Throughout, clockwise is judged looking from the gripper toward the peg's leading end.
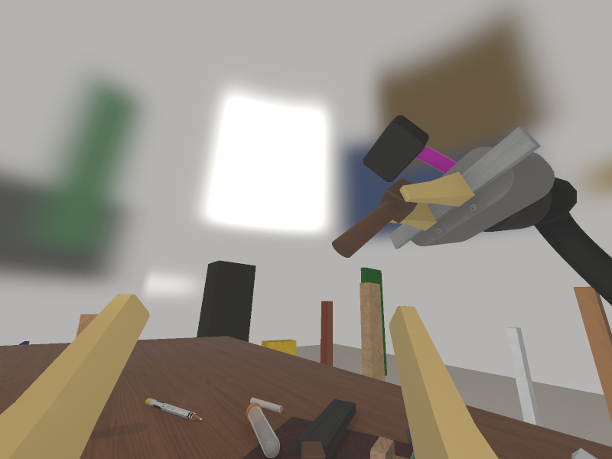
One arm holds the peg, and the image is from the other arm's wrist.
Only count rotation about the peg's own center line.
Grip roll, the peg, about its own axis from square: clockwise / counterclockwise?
clockwise

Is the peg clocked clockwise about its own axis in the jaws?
yes
